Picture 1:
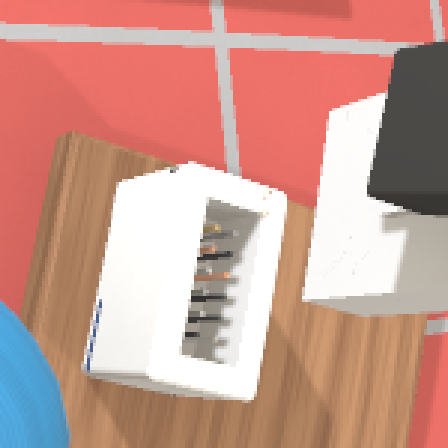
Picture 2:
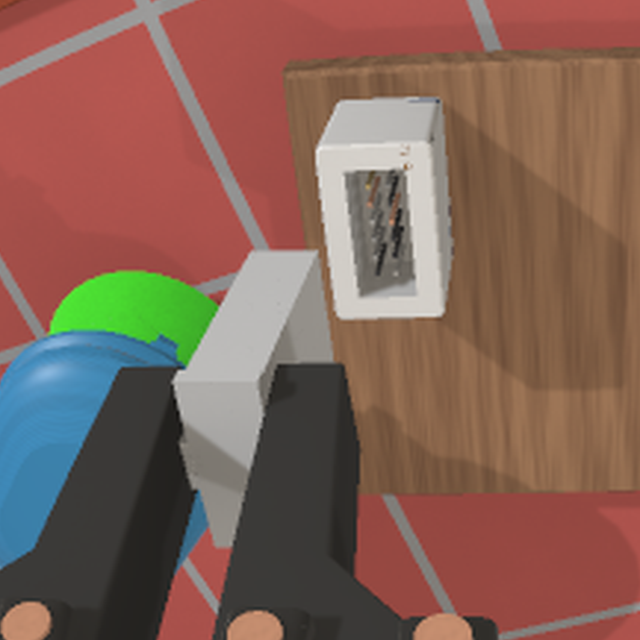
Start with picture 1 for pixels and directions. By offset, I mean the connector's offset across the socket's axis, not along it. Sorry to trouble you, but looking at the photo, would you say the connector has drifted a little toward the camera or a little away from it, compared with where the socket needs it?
toward
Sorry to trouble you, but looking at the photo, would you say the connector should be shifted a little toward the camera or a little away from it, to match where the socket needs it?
away
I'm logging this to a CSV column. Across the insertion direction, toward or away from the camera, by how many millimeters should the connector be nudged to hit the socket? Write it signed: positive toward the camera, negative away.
-4.5
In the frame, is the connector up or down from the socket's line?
It's up from the line in the frame.
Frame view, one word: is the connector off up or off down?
up
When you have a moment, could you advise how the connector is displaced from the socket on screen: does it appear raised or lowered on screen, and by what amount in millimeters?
Raised, 6.4 mm
